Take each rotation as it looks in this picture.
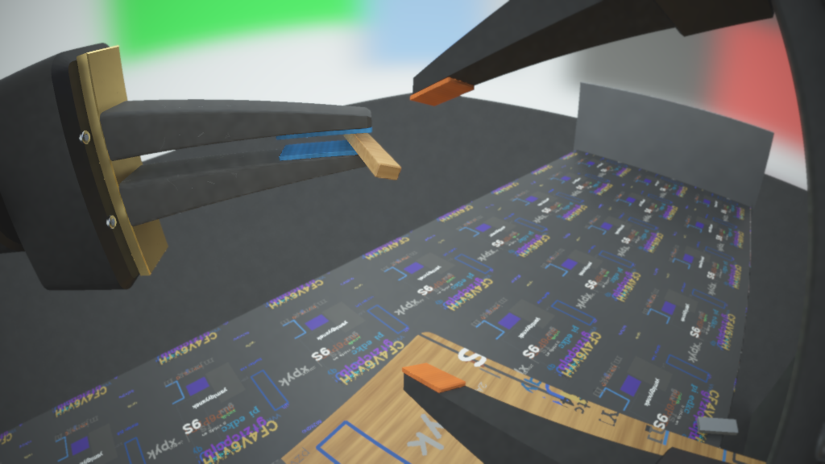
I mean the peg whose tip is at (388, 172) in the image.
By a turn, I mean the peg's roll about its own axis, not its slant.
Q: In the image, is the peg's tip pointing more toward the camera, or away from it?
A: toward

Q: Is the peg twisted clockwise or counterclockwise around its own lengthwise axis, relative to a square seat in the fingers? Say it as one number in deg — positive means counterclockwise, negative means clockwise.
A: -19

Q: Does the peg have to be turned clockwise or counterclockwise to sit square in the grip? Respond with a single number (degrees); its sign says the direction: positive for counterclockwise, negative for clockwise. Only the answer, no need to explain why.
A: 19
